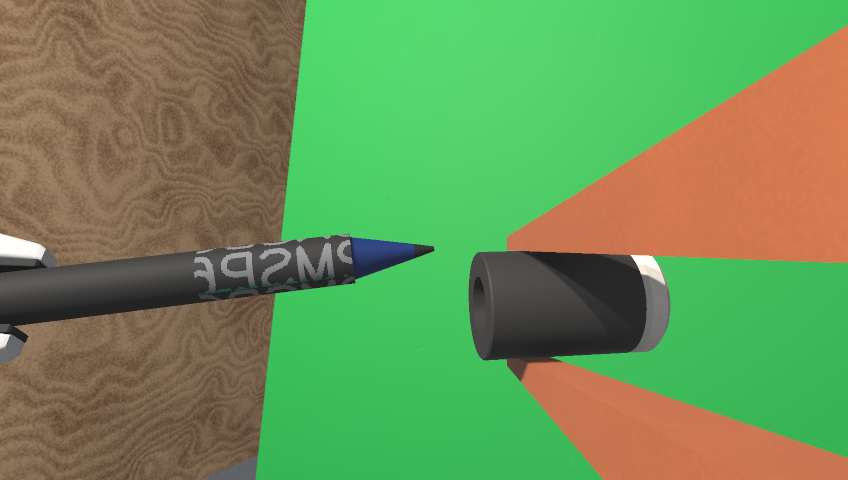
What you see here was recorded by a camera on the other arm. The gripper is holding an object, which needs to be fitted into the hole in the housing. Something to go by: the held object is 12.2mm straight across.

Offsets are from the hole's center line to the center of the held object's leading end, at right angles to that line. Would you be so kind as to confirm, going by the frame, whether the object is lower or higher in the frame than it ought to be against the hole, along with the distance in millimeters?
Higher, 14.3 mm
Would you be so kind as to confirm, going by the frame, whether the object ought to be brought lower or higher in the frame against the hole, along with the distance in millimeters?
Lower, 14.3 mm
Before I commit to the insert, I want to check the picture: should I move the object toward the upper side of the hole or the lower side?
Move it toward the lower side in the picture.
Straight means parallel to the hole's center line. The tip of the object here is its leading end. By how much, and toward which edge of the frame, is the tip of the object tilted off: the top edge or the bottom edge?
5.3° toward the top edge
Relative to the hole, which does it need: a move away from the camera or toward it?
toward
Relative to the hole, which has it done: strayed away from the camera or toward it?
away
